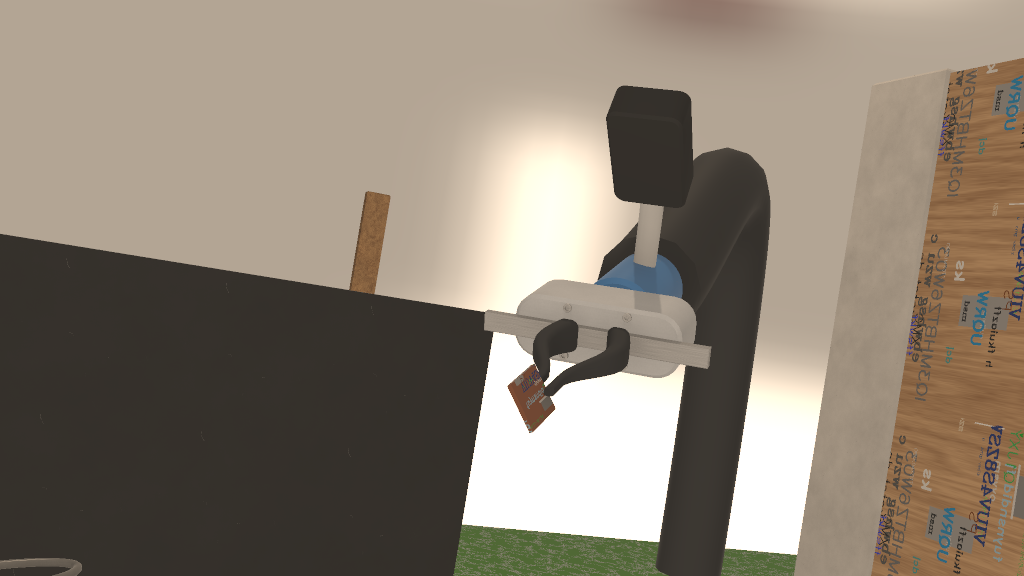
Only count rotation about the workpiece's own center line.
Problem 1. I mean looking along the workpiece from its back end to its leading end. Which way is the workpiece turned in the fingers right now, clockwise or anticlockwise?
clockwise
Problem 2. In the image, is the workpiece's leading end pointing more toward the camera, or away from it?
toward
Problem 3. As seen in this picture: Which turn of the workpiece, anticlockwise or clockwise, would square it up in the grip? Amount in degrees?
clockwise, 31°
